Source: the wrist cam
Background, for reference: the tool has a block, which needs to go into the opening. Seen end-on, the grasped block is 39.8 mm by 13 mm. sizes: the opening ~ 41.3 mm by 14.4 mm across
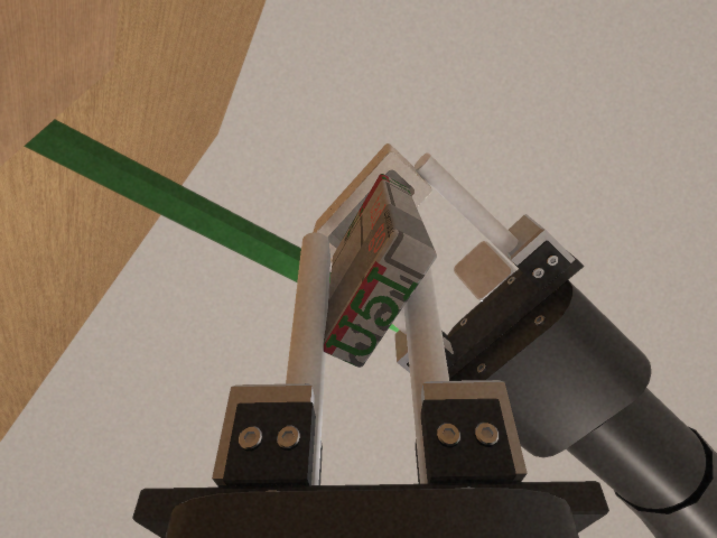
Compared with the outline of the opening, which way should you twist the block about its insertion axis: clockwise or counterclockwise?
Twist it clockwise.
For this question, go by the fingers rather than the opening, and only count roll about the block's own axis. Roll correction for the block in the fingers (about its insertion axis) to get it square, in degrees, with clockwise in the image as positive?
-30.3°
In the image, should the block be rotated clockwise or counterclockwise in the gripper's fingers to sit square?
counterclockwise
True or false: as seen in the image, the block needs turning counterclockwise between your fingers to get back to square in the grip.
True
